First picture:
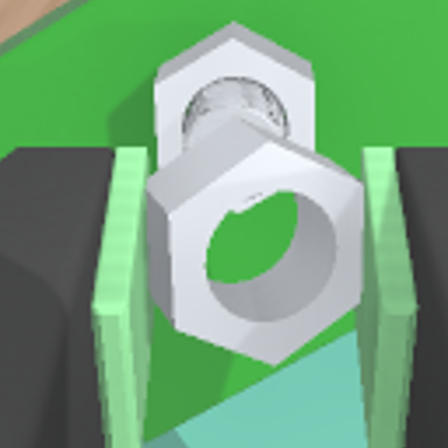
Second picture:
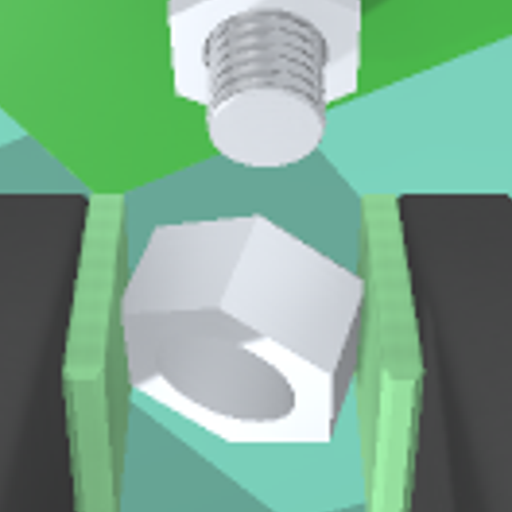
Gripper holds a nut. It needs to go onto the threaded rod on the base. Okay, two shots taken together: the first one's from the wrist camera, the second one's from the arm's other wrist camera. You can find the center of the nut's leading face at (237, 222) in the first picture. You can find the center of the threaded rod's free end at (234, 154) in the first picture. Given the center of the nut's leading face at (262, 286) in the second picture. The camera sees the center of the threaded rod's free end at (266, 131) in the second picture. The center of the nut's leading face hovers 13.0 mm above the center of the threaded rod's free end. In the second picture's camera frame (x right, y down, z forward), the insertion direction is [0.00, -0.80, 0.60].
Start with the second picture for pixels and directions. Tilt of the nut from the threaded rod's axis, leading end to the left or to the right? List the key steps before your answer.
Leading end at (262, 286)
10 mm back along its center line: (204, 426)
If it were straight, that would be at (263, 433)
The difference has a component of 59.2 px to the left
At about 17.9 px/mm, that's 59.2 / 17.9 = 3.3 mm
Its back end leans asin(3.3 / 10) = 19° that way, so its leading end points to the right
Answer: Right

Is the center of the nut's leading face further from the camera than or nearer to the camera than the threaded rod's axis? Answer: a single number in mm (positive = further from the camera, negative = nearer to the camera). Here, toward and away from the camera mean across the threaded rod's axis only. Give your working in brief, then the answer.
The second picture: leading end at (262, 286), threaded rod at (266, 131)
The first picture: leading end at (237, 222), threaded rod at (234, 154)
Let g be the gap along the axis, d the offset away from the second picture's camera, and s the offset to the right in the second picture
s ≈ -0.4 mm
In the second picture it looks 9.3 mm out along the axis: 0.74 g + 0.67 d = 9.3
In the first picture it looks 4.4 mm out along the axis: 0.31 g - 0.95 d + 0.07 s = 4.4
Solving: g = 13.0 mm, d = -0.4 mm
Answer: -0.4

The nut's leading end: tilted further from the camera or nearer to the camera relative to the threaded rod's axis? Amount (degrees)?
Nearer, 1°
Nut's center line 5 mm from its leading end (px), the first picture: (262, 247)
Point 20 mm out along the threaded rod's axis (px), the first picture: (229, 255)
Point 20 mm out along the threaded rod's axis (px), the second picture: (270, 392)
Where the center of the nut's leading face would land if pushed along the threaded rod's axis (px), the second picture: (260, 125)
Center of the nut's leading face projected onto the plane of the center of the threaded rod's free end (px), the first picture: (239, 161)
